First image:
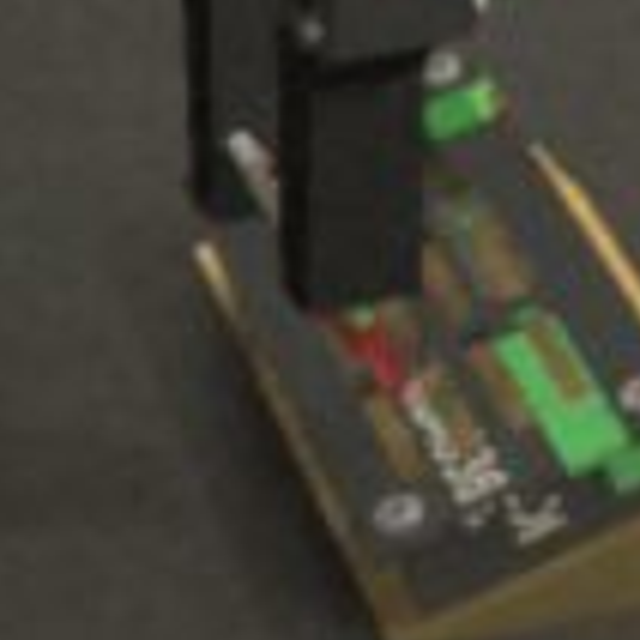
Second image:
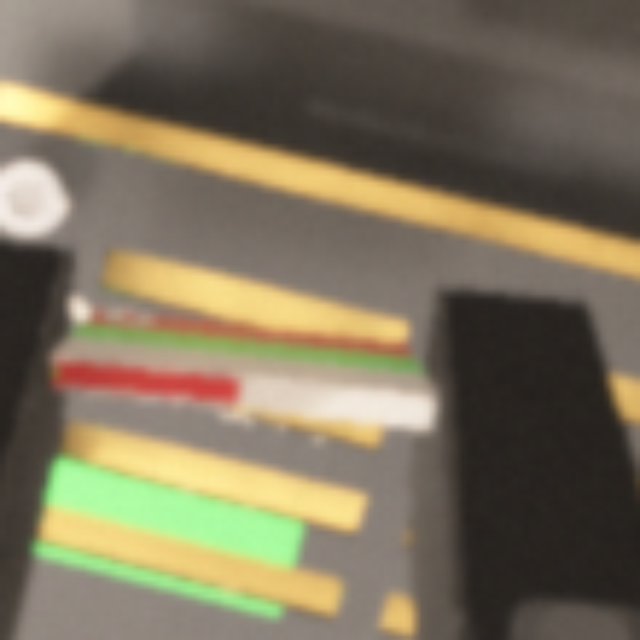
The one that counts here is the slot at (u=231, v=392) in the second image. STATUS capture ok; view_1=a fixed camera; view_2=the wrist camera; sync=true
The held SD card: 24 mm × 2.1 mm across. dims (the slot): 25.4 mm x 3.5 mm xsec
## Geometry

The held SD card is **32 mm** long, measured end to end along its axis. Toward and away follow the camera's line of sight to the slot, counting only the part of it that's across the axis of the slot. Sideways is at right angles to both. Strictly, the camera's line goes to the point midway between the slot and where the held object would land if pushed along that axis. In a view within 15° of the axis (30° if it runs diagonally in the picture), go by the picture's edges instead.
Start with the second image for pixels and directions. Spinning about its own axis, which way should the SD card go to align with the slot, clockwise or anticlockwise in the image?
It should go clockwise.

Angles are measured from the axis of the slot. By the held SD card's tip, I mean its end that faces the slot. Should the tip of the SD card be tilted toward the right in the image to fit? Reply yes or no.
yes

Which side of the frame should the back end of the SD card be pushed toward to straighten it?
Left

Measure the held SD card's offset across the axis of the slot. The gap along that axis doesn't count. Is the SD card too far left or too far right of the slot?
right

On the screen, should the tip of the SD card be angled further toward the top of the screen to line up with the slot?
Yes

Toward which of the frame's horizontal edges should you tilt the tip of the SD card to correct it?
Toward the top edge

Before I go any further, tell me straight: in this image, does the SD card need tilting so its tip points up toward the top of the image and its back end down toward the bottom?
Yes

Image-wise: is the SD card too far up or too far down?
Too far up

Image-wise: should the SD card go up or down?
Down

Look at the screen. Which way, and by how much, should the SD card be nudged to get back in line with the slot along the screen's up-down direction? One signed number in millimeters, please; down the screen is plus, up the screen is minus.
+6.4 mm
